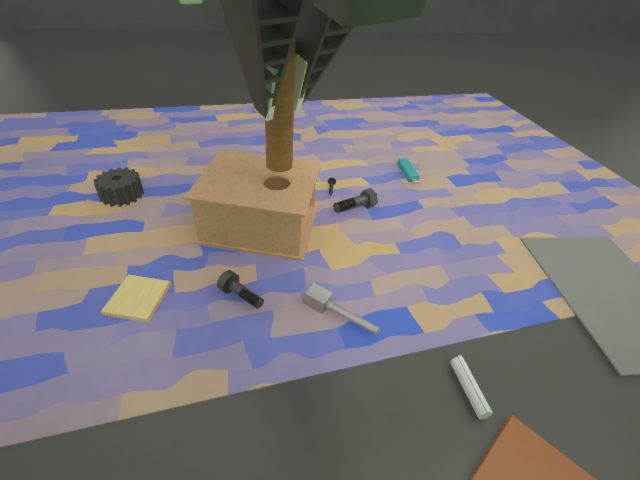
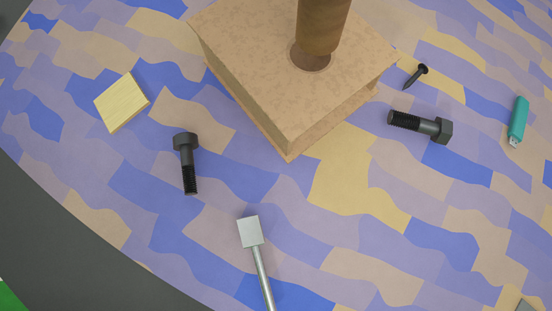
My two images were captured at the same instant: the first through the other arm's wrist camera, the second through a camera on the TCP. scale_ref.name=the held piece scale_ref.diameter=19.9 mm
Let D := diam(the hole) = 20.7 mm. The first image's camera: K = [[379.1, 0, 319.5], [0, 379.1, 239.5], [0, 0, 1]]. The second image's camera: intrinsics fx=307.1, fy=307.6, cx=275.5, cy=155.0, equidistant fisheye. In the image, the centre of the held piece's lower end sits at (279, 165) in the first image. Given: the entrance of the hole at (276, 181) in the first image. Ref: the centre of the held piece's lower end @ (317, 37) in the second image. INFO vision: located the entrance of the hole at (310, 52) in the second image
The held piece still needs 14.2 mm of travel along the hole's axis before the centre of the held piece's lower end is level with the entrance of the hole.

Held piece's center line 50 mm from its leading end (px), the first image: (279, 99)
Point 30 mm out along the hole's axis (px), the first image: (276, 146)
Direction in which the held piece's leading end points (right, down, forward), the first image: [-0.07, 0.76, 0.65]
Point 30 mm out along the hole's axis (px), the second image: (317, 13)
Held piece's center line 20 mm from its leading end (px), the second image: (322, 8)
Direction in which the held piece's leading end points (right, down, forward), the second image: [0.01, 0.24, 0.97]
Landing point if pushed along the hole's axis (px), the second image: (314, 54)
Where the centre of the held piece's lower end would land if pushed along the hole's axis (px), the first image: (279, 181)
